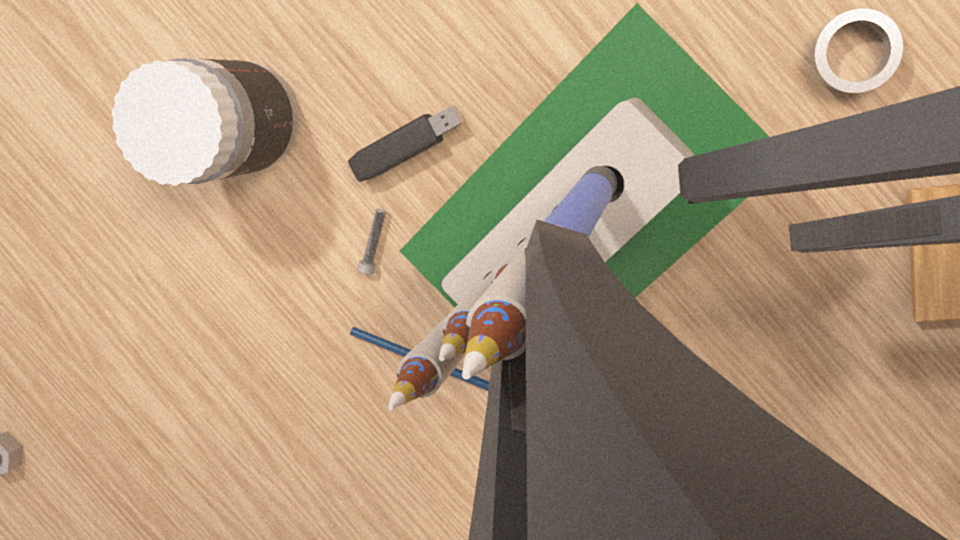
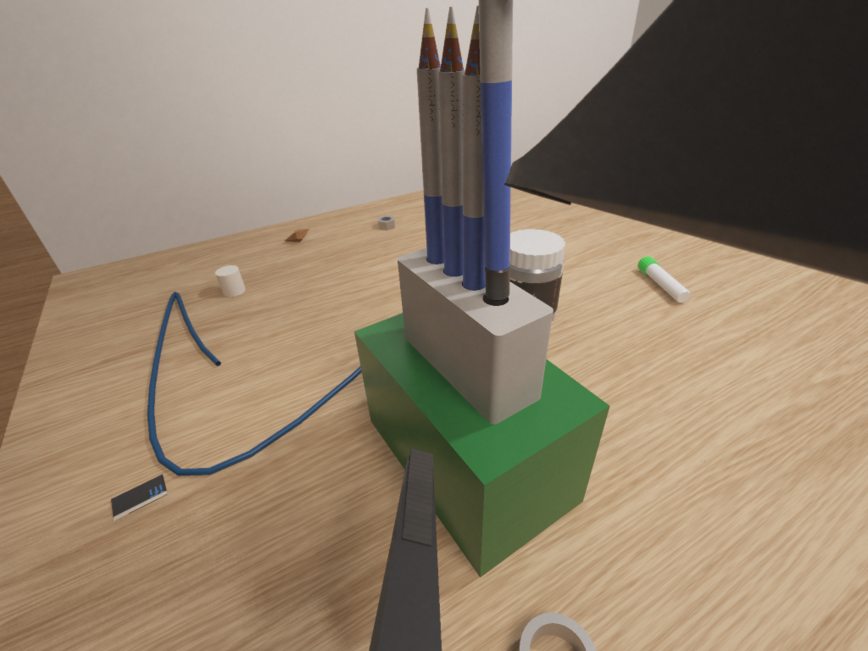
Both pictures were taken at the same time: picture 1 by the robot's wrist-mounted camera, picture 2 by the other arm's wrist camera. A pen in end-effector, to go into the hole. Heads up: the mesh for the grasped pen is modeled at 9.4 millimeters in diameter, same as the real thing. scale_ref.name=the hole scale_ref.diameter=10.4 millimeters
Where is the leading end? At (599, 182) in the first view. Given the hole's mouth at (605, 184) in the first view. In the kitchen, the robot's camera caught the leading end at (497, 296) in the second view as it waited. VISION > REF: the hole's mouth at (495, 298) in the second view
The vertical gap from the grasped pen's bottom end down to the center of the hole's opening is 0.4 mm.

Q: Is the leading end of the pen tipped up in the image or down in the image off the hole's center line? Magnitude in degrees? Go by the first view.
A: Up, 3°

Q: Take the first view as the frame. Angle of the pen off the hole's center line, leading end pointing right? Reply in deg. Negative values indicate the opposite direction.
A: 1

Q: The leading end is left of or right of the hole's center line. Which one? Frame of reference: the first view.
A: Left

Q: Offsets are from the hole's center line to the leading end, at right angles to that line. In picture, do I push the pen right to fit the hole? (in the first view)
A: Yes

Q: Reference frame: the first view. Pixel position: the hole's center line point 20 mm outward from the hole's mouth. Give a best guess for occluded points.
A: (597, 194)

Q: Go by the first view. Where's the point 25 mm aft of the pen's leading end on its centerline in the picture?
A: (587, 199)

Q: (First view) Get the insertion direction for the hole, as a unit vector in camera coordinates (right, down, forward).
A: [0.23, -0.21, 0.95]

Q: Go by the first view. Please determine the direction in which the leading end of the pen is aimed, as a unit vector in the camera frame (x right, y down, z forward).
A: [0.25, -0.26, 0.93]

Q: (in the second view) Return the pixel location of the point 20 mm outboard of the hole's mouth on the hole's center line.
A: (498, 253)

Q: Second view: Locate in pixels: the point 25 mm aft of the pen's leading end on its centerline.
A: (497, 237)

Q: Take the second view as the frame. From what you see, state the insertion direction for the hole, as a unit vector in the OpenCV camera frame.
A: [0.04, 0.81, 0.59]

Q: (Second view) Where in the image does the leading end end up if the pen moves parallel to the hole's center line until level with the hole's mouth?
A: (497, 296)

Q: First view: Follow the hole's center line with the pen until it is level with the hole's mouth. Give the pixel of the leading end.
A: (599, 182)
